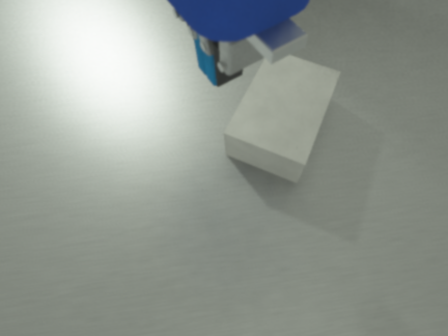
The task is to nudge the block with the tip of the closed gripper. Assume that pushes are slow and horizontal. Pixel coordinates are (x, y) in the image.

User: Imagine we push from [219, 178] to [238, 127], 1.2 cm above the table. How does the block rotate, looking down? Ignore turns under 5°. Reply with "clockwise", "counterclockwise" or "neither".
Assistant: clockwise
